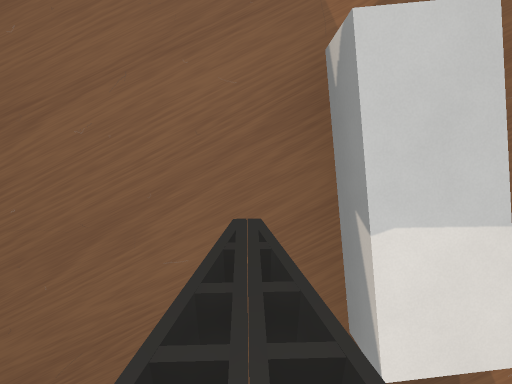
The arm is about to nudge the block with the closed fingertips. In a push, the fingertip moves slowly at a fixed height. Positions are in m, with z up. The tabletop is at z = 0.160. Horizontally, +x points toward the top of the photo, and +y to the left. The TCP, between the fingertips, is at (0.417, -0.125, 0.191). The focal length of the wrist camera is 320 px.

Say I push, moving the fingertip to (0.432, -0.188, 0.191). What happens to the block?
It slides along with almost no turn.
